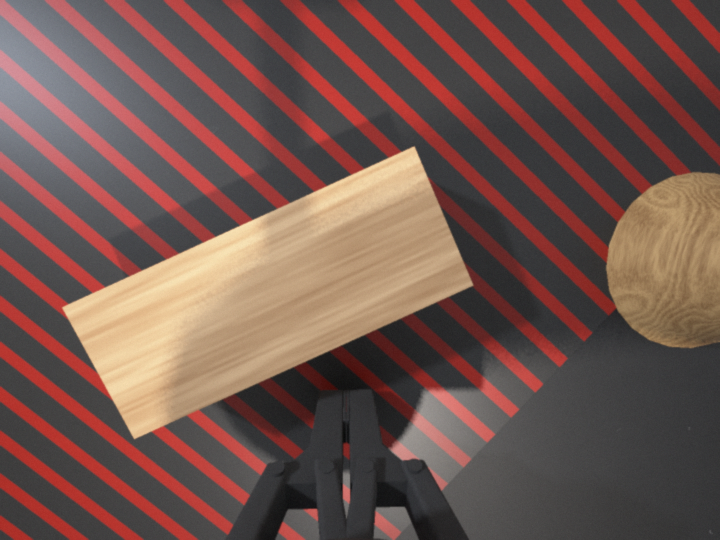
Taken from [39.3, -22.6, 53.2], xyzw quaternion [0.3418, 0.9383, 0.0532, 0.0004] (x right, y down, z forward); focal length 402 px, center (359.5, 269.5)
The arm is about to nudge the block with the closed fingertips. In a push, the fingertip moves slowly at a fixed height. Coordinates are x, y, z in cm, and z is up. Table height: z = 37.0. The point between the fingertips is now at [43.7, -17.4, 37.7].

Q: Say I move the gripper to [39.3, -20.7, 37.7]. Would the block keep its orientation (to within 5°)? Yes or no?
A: No
